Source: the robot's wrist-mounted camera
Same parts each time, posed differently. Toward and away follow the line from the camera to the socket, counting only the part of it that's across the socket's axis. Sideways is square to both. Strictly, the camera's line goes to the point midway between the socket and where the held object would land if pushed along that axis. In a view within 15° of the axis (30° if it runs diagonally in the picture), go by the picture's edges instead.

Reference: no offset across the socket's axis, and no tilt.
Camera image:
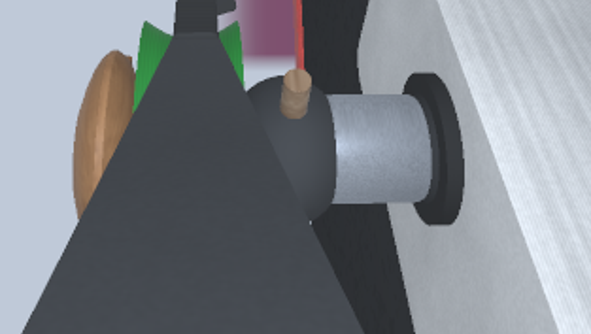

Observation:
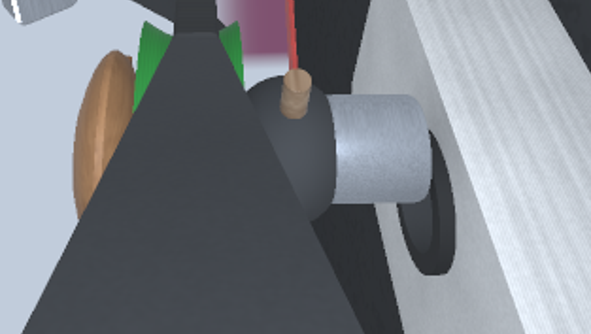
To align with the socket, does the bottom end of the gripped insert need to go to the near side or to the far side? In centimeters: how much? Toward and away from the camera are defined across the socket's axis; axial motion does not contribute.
far side, 1.02 cm

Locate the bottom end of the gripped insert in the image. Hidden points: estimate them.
[415, 146]

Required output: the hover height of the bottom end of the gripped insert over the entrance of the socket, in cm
0.17 cm

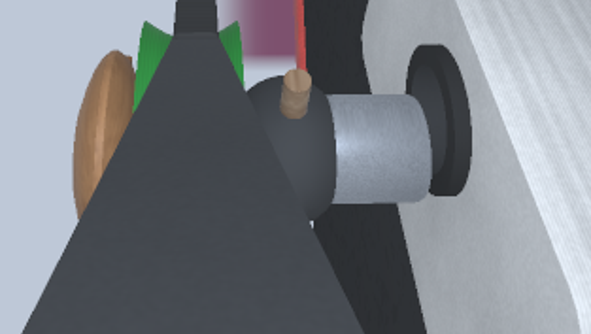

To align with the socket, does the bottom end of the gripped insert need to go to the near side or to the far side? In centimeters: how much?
near side, 0.28 cm

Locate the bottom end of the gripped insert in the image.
[415, 146]

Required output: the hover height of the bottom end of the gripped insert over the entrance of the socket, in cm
0.21 cm

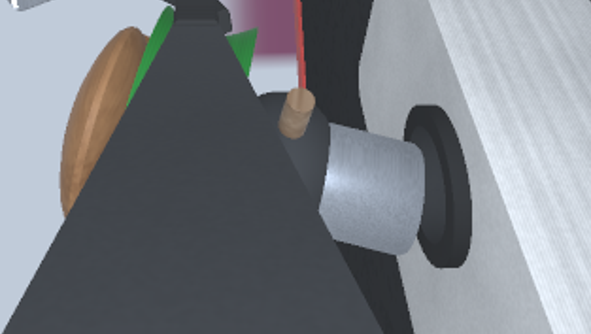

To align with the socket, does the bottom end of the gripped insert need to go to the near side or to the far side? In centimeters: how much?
near side, 0.21 cm

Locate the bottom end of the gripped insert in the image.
[409, 198]

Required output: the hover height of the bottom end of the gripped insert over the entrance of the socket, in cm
0.30 cm

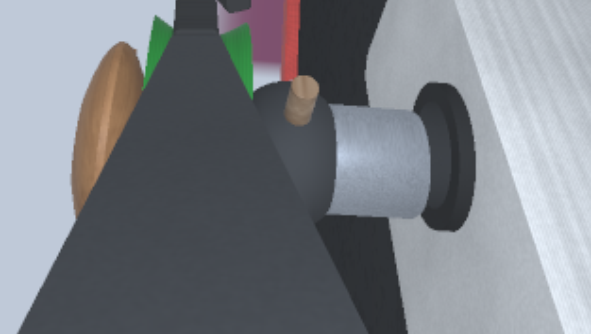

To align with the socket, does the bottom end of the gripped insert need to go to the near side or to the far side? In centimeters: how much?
far side, 0.37 cm

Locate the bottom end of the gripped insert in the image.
[413, 163]

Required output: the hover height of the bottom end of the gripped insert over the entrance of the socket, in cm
0.52 cm
